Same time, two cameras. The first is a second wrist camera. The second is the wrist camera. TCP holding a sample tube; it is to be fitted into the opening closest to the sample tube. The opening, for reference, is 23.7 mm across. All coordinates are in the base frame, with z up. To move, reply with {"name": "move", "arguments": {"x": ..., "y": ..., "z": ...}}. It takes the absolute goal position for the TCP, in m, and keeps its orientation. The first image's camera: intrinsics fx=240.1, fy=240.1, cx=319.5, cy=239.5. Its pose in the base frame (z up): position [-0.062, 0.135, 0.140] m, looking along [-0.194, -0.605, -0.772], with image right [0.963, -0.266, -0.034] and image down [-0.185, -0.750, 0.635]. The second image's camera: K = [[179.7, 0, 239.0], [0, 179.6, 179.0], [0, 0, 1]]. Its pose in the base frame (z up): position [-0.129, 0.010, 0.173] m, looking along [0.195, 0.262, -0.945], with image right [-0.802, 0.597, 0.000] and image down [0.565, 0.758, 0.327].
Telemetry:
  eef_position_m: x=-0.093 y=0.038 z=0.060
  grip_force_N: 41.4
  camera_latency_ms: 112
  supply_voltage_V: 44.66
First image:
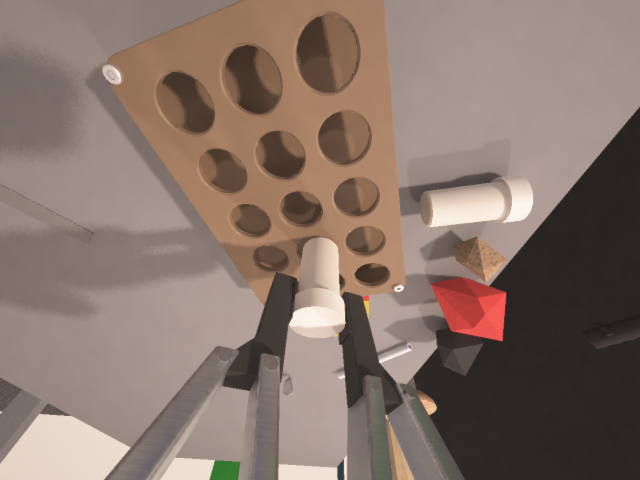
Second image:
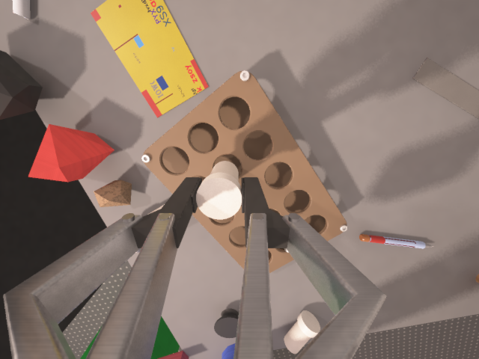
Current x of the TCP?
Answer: -0.093
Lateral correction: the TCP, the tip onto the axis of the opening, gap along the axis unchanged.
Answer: {"name": "move", "arguments": {"x": -0.097, "y": 0.036, "z": 0.060}}
